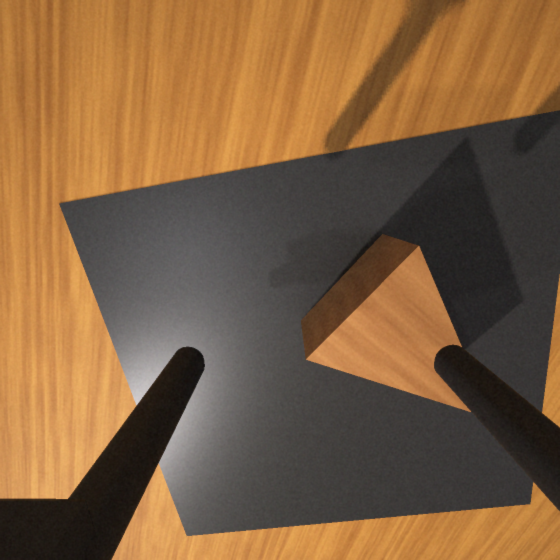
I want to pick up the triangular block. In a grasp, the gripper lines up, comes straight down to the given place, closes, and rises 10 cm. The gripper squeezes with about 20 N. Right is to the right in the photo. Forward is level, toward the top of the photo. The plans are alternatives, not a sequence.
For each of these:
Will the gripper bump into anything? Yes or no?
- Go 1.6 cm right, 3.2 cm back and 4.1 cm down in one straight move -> Yes
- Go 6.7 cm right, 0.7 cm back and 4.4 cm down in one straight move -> Yes
